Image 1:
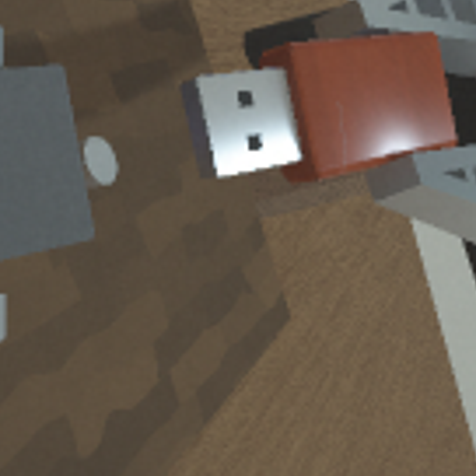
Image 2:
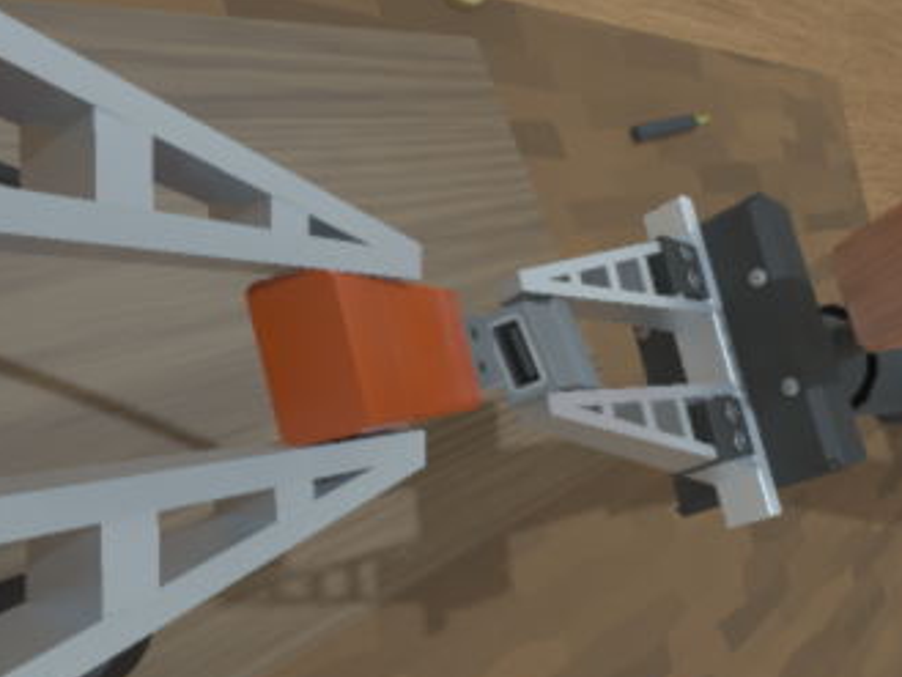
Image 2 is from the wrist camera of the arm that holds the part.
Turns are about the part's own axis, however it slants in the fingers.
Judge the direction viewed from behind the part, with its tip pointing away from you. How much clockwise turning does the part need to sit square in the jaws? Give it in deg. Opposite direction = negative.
12

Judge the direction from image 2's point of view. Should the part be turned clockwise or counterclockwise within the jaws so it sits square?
clockwise

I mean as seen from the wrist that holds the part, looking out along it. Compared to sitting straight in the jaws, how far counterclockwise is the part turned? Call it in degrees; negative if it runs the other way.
12
